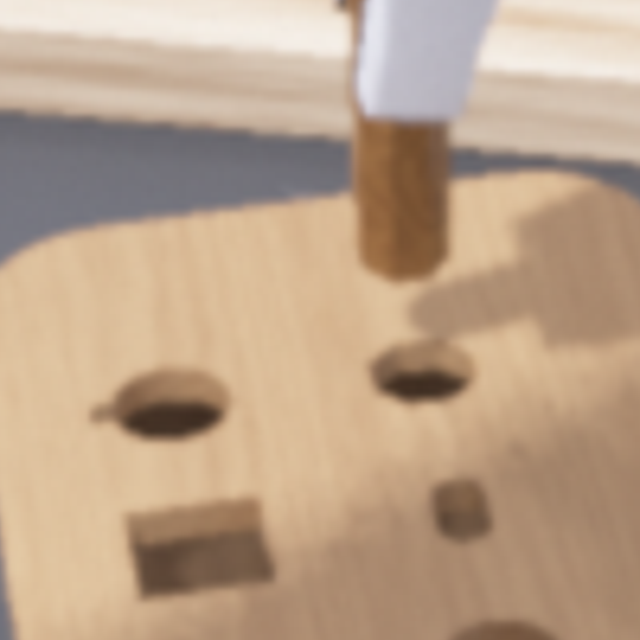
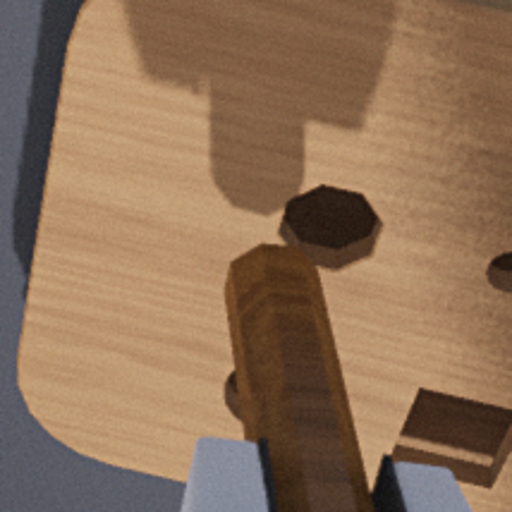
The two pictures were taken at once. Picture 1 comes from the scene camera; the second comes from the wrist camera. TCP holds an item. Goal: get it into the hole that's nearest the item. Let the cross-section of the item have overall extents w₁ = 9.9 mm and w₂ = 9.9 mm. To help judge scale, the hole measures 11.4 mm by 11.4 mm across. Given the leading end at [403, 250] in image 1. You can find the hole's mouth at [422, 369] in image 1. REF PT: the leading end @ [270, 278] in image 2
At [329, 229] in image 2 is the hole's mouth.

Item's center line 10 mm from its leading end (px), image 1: [402, 185]
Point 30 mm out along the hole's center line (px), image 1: [405, 140]
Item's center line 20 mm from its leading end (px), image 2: [293, 403]
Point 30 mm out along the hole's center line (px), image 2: [317, 400]
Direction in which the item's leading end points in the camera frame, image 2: [-0.03, -0.63, 0.78]
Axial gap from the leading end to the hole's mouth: 12 mm
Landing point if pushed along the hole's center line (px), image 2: [277, 219]
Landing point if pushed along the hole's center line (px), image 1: [410, 336]
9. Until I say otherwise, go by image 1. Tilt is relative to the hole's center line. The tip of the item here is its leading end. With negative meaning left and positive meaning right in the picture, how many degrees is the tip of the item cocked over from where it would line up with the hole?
-2°
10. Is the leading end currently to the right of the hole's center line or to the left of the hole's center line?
Left
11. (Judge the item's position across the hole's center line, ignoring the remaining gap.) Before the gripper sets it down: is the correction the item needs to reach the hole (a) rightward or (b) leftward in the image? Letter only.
a
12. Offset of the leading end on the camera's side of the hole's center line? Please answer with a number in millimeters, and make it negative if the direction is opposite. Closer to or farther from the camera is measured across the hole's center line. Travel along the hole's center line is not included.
-6
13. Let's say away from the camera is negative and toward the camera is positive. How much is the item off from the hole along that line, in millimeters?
-6 mm
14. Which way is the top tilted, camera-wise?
Toward the camera.
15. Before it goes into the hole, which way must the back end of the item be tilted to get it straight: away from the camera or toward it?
The back end must be tilted 11° away from the camera.
